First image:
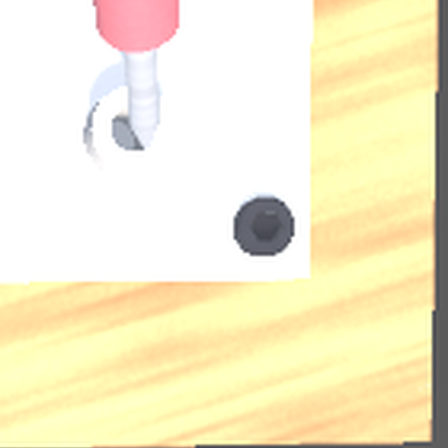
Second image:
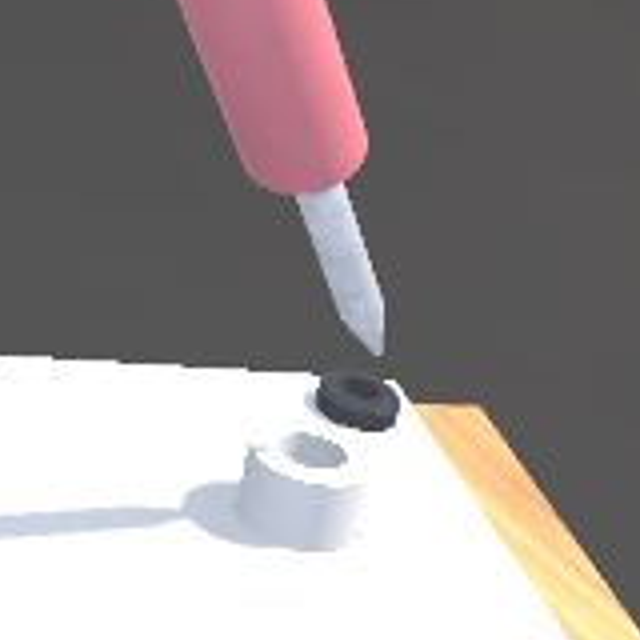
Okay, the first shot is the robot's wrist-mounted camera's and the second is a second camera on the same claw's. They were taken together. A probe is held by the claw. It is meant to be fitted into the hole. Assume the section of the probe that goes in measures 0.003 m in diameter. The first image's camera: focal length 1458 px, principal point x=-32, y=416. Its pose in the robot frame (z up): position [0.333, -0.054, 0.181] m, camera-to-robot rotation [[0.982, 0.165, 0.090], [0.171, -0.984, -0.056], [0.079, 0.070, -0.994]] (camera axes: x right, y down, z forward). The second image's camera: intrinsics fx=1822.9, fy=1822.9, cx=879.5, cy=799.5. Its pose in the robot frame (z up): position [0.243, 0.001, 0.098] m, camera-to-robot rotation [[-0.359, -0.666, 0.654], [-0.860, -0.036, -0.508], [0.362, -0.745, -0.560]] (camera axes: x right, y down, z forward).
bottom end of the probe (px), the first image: x=146, y=149
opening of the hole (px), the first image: x=133, y=128
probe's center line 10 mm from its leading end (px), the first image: x=142, y=83
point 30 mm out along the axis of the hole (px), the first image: x=201, y=83
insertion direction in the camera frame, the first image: [-0.08, -0.07, 0.99]
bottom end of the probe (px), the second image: x=377, y=353
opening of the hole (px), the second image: x=312, y=450
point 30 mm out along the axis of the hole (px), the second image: x=403, y=37
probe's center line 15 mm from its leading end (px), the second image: x=321, y=194
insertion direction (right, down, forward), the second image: [-0.36, 0.75, 0.56]
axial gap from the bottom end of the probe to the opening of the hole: 8 mm
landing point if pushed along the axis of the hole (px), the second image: x=354, y=454
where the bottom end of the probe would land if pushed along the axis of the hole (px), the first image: x=131, y=157

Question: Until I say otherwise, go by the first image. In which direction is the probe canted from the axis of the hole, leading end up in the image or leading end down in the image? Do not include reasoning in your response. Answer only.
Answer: down

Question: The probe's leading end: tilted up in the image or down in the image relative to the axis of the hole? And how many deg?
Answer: 30° down

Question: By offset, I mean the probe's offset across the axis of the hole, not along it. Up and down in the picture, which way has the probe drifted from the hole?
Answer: Down

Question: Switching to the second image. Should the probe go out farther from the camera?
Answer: No
